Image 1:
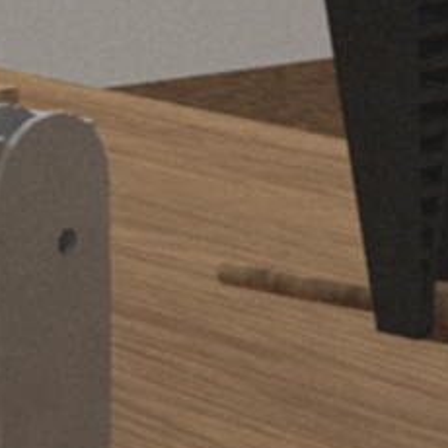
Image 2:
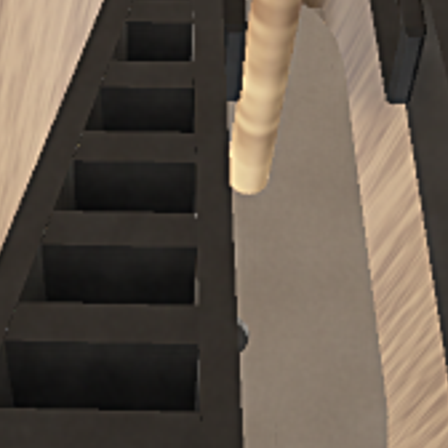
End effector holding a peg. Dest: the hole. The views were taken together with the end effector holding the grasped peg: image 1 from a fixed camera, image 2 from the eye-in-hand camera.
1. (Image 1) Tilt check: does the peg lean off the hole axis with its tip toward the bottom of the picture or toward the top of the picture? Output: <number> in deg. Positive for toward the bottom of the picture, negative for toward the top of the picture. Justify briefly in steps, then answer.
Tip at [223, 272]
50 mm back along its center line: [437, 312]
If it were straight, that would be at [442, 313]
The difference has a component of 0.9 px toward the top of the picture
At about 5.64 px/mm, that's 0.9 / 5.64 = 0.2 mm
Its tail end leans asin(0.2 / 50) = 0° that way
Final answer: 0

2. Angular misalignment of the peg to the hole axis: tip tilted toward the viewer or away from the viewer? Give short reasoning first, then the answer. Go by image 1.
If it were straight, the peg would be seen about 52° from end-on
It's seen about 51° from end-on
Its tail end leans 52 - 51 = 1° toward the viewer, so its tip points away from the viewer
Final answer: Away

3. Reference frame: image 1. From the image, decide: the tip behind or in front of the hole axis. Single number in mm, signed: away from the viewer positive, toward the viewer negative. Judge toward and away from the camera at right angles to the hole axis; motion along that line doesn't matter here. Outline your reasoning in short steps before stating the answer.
Image 1: tip at [223, 272], hole at [67, 242]
Image 2: tip at [247, 175], hole at [228, 334]
Let g be the gap along the axis, d the offset away from image 1's camera, and s the offset downward in image 1
s ≈ 0.1 mm
In image 1 it looks 30.4 mm out along the axis: 0.76 g + 0.66 d = 30.4
In image 2 it looks 0.3 mm across the axis (right is positive): -0.99 d + 0.15 s = 0.3
Solving: g = 40.2 mm, d = -0.3 mm
Final answer: -0.3

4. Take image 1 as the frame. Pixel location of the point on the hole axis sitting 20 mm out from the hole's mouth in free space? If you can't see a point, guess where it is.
[143, 256]

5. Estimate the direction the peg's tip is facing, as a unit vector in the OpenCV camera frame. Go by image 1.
[-0.73, -0.21, 0.65]

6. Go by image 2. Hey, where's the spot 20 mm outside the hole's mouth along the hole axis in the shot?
[235, 263]

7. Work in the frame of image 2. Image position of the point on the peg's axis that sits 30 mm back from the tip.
[275, 12]

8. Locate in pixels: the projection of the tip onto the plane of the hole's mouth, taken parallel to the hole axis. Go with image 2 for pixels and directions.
[230, 333]

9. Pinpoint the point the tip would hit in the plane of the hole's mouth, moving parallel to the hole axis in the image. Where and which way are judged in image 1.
[66, 242]
